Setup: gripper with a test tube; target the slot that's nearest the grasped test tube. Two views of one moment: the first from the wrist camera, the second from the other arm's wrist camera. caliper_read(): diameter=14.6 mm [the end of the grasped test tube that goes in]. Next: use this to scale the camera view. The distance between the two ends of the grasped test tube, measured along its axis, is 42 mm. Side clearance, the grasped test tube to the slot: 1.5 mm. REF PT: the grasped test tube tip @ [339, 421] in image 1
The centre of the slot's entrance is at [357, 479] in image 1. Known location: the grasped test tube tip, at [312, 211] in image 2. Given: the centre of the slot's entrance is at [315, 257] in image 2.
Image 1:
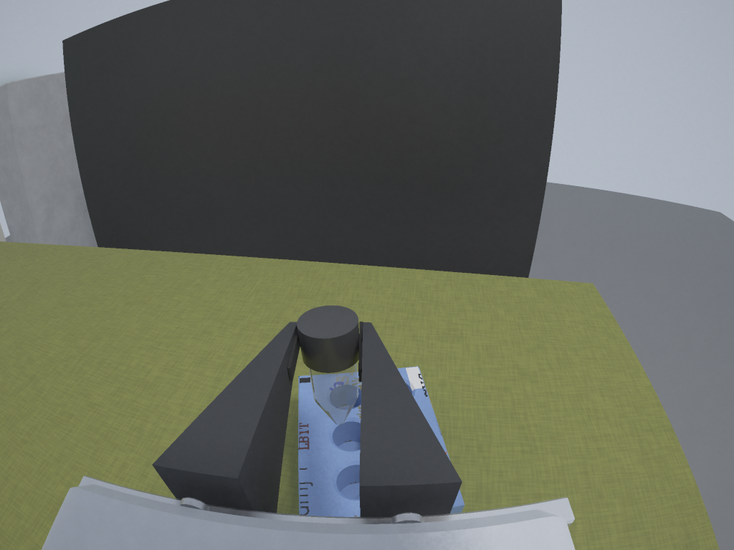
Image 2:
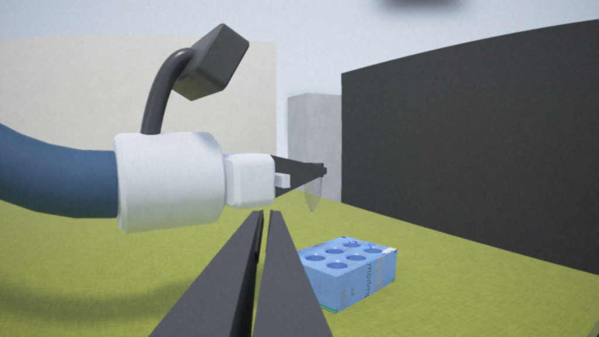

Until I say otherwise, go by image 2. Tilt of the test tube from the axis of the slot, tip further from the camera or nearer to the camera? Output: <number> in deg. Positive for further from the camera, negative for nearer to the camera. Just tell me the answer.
-4.2

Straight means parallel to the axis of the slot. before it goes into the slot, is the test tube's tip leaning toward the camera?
yes

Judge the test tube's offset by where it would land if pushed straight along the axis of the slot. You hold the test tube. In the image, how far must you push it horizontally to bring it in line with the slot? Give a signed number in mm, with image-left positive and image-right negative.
-3 mm

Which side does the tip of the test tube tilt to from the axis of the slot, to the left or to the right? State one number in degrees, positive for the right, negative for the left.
-1.5

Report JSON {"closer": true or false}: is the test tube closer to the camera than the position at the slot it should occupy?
{"closer": false}
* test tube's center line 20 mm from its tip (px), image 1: [334, 378]
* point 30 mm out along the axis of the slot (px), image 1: [355, 439]
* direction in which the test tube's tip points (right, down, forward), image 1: [0.04, 0.90, 0.43]
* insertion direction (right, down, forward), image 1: [0.00, 0.87, 0.49]
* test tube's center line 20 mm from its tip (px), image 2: [312, 188]
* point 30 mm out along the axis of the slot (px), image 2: [315, 223]
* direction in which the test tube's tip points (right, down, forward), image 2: [-0.02, 1.00, 0.02]
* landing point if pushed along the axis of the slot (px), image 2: [312, 255]
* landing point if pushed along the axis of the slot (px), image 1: [344, 478]

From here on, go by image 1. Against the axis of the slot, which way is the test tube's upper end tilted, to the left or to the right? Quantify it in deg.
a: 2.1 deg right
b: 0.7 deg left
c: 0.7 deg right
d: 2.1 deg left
d

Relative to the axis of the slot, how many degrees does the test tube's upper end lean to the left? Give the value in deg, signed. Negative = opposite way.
+2.1
